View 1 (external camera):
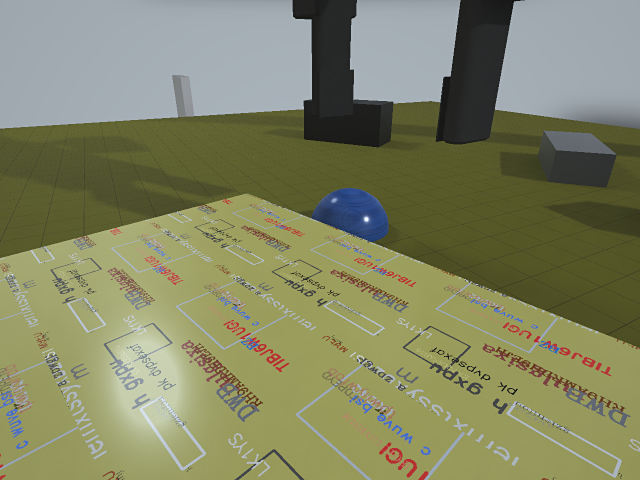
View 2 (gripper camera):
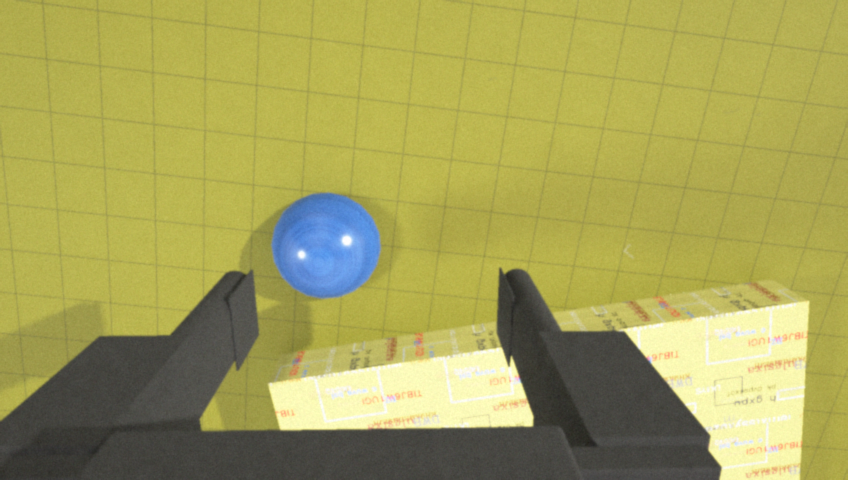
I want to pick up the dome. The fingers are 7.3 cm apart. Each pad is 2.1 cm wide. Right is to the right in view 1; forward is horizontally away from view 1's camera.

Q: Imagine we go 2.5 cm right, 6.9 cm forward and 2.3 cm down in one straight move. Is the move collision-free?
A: Yes.
